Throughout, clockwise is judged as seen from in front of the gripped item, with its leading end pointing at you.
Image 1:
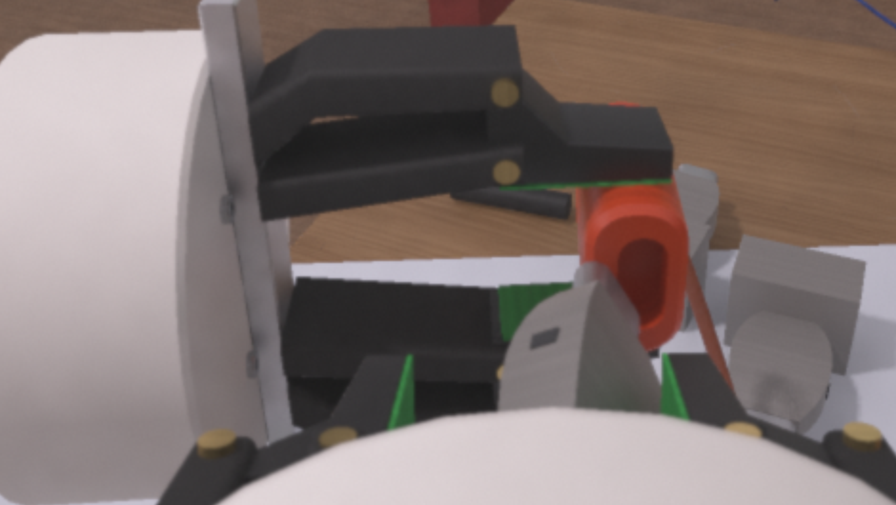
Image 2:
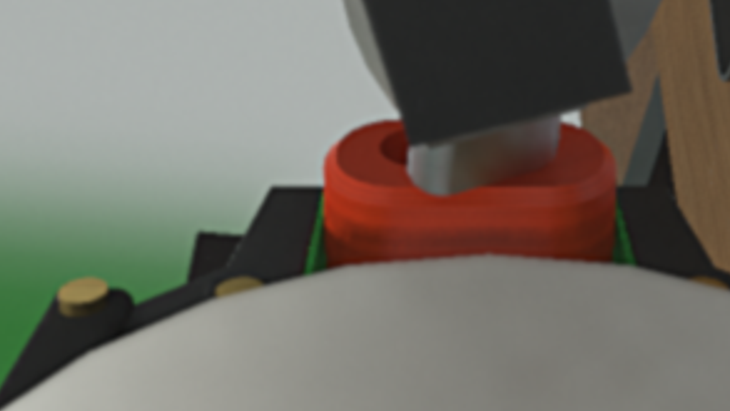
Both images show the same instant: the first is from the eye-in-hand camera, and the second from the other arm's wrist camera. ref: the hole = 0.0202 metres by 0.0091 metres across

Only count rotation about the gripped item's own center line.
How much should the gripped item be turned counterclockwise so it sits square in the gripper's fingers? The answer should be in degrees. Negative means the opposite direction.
30
